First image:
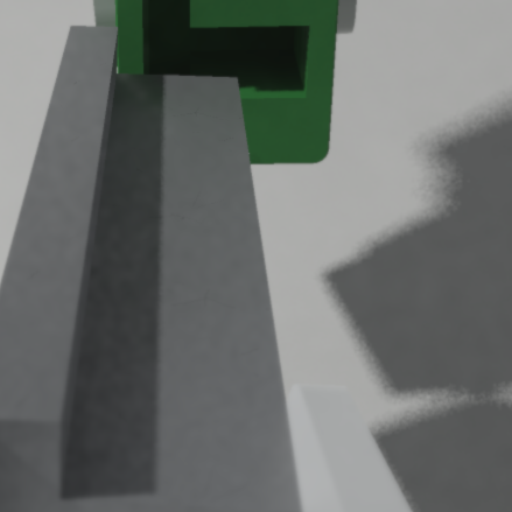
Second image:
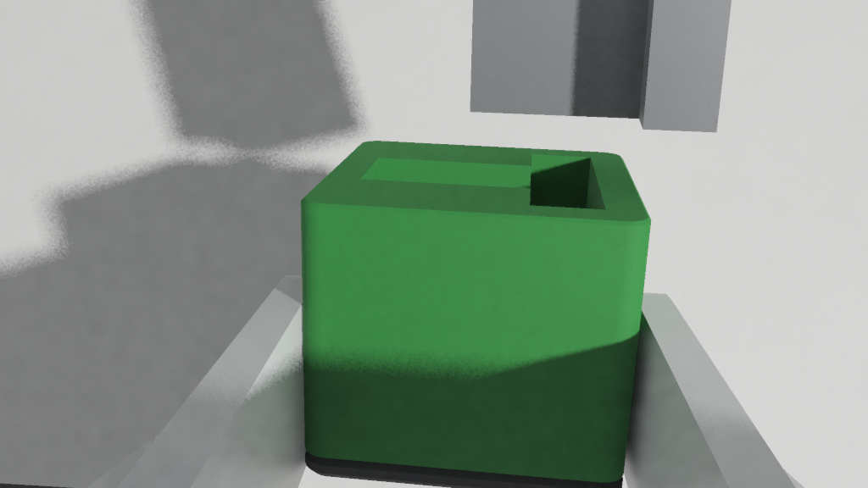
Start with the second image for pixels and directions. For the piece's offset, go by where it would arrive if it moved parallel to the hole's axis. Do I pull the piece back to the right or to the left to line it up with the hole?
left

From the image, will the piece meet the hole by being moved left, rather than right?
Yes

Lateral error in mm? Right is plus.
13 mm

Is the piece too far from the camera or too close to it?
Too far from the camera, by 6 mm.
